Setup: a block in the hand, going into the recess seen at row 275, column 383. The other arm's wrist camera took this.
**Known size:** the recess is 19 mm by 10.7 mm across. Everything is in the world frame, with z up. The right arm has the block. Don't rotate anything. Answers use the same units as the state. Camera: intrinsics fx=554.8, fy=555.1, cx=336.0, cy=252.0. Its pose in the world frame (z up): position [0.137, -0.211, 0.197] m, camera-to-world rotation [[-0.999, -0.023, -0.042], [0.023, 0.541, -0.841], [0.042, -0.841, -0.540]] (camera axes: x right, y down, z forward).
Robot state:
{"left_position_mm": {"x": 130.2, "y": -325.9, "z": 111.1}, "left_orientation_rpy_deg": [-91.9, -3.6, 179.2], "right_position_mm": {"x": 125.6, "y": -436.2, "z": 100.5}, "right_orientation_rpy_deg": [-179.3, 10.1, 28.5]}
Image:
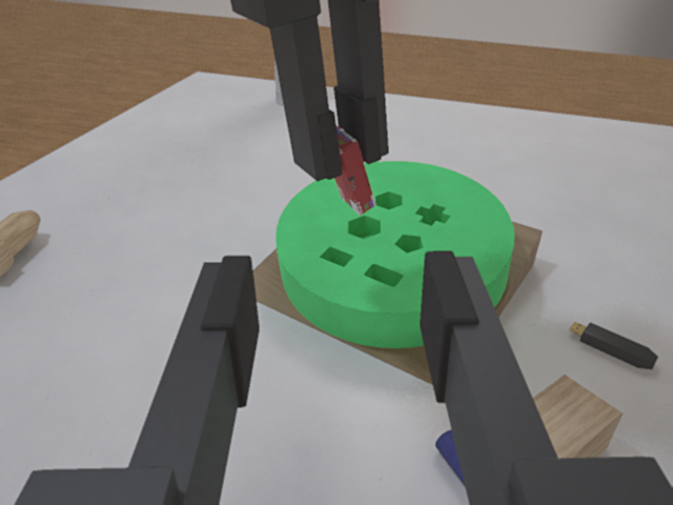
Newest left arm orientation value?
[-91.9, -3.6, 179.2]

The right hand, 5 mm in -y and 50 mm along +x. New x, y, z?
{"x": 175.6, "y": -441.2, "z": 100.5}
